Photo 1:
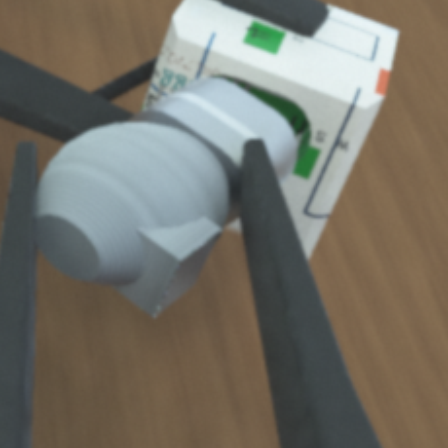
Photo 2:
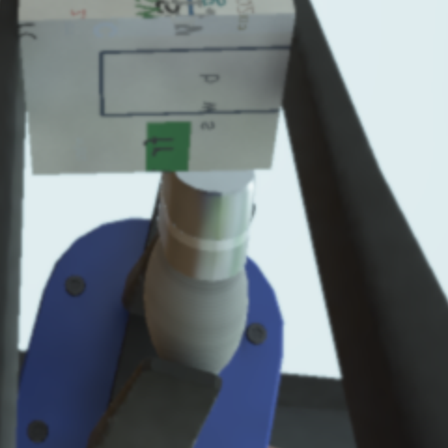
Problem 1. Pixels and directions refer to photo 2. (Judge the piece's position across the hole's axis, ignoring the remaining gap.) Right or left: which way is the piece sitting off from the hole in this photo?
right
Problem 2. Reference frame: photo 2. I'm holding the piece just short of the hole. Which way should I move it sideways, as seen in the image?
Left.
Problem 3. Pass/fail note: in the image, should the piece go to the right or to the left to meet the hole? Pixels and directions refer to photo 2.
To the left
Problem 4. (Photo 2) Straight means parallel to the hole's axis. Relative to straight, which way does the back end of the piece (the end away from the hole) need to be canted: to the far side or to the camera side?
Far side
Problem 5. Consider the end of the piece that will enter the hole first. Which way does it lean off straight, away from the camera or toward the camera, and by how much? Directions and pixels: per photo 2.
Away from the camera, 18°
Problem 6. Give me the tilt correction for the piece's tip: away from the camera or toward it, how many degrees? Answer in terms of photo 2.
Toward the camera, 18°
